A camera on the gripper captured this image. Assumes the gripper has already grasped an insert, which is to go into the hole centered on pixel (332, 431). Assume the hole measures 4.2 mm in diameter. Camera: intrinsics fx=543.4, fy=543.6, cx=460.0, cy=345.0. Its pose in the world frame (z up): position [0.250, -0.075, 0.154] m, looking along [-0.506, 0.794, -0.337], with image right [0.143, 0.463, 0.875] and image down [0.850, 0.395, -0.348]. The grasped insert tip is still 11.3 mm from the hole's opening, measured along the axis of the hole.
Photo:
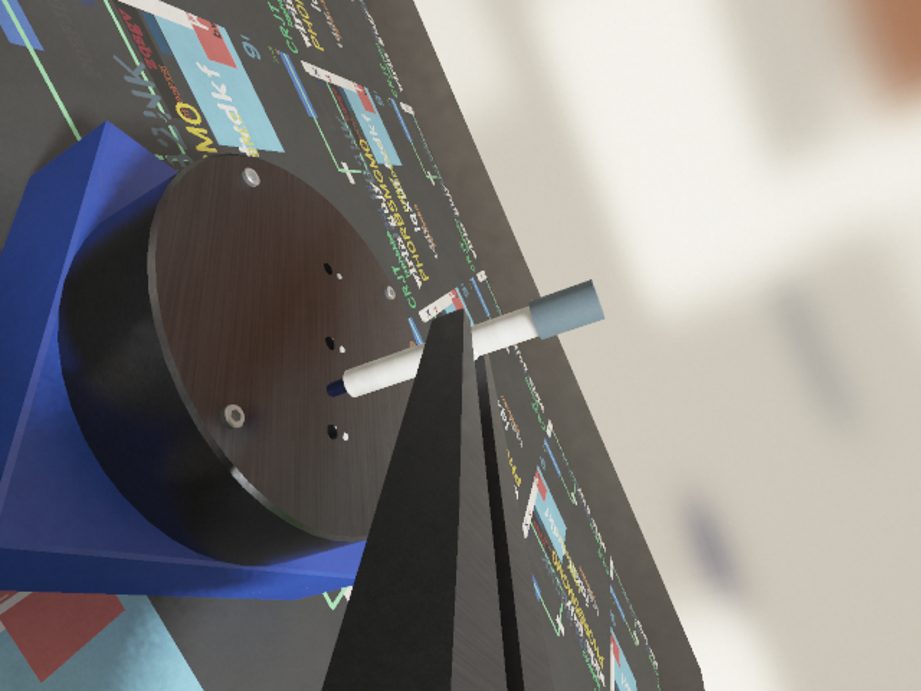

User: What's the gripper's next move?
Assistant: Tilt the insert's tail end 3° up in the image and 3° closer to the camera, pivoting on its tip. Move the insert 10 mm down in the image and 11 mm farther from the camera. Then slide it straight in.
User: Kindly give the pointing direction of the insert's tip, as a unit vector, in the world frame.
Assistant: [-0.01, -0.07, -1.00]
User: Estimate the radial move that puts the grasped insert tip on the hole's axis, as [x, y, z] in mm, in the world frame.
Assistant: [2.7, 14.8, 0.0]
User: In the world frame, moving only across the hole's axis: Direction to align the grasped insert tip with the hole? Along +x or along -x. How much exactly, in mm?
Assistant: +x, 3 mm
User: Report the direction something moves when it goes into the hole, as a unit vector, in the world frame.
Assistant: [0.00, 0.00, -1.00]
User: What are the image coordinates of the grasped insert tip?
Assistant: (329, 390)
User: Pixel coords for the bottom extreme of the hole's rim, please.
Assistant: (335, 439)
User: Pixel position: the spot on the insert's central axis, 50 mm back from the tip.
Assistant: (526, 323)
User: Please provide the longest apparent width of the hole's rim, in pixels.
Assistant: 16 px
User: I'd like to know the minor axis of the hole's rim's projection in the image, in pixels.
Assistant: 9 px
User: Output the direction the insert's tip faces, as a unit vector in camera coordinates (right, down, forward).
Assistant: [-0.91, 0.31, 0.28]
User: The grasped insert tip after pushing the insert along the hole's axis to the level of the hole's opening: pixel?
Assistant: (293, 405)
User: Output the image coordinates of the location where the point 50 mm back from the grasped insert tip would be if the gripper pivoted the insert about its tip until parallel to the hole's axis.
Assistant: (520, 314)
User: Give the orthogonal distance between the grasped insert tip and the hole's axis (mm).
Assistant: 15 mm
